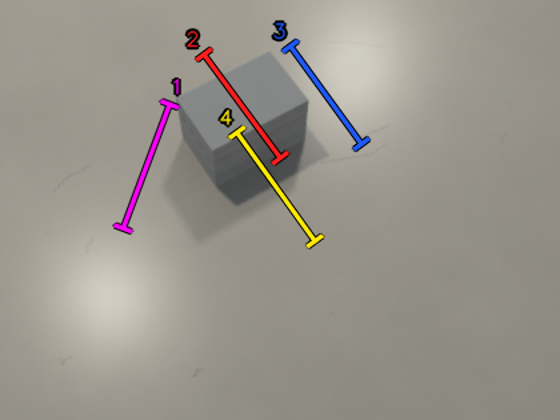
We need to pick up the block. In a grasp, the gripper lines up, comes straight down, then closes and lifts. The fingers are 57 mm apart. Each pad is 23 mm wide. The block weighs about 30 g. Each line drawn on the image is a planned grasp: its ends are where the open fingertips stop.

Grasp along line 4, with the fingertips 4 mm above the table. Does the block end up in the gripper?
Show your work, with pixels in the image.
Open fingertips: (237, 132) and (314, 241)
Way in: a finger hits the block at (204, 111).
Answer: No.
